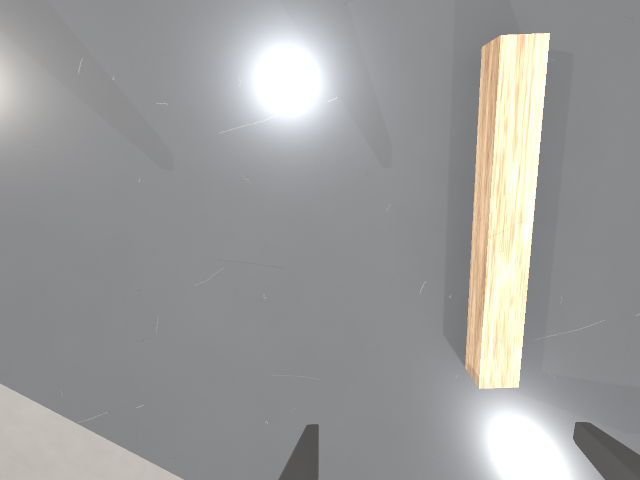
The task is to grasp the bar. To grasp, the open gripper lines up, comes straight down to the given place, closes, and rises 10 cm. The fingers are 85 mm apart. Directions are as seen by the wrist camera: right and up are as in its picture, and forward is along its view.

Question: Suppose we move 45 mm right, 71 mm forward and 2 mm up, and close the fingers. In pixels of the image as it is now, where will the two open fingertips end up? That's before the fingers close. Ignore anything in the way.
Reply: [405, 362] and [572, 360]

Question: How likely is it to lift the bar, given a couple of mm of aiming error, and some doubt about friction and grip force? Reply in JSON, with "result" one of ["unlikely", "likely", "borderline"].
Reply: {"result": "likely"}

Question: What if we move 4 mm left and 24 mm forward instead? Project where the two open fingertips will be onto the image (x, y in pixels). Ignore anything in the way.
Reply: [308, 402] and [523, 400]

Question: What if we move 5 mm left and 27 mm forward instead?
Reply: [307, 400] and [519, 398]

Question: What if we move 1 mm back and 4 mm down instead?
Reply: [318, 447] and [575, 445]

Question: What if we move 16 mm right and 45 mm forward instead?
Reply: [353, 383] and [543, 381]
